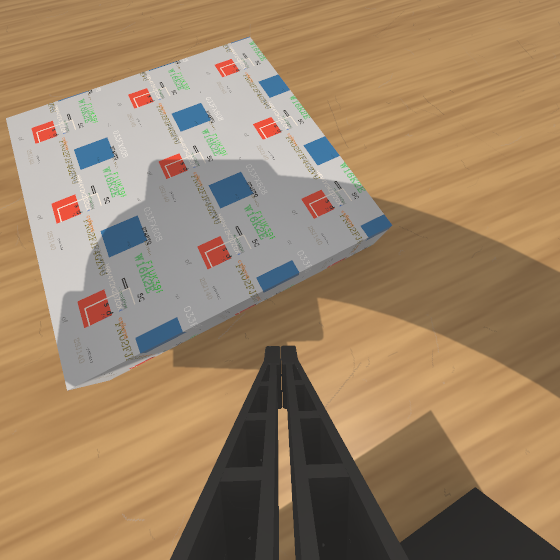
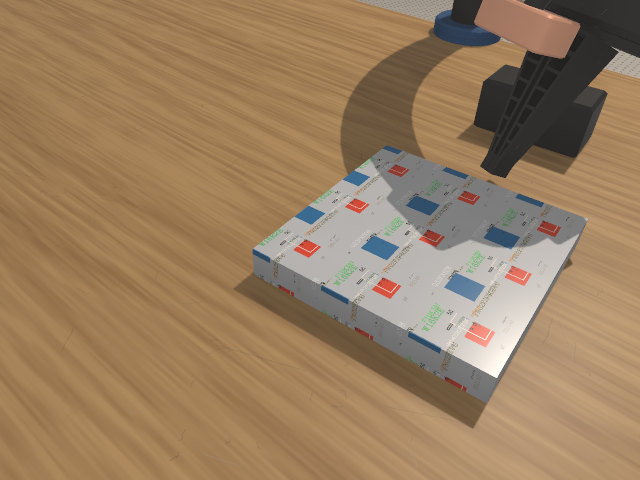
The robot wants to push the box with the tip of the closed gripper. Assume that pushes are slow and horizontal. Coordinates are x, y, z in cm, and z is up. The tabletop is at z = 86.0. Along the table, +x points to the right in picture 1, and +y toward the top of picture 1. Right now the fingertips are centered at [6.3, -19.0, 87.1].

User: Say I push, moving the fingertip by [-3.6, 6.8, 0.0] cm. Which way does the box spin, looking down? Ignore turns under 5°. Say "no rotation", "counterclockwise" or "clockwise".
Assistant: no rotation
